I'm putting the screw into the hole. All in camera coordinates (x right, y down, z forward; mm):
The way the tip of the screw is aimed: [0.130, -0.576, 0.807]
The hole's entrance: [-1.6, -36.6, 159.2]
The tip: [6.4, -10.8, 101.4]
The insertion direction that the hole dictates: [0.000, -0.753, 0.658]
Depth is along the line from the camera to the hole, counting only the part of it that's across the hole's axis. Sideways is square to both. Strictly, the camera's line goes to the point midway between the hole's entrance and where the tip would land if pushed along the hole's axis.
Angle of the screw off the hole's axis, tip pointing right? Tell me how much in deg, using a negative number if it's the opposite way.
7

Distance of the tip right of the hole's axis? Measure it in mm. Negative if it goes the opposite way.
9

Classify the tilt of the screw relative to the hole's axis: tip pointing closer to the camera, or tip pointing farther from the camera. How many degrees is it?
14 deg farther

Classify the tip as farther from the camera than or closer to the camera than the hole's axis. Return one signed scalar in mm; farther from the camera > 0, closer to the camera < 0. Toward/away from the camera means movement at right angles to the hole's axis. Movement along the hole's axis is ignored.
-26
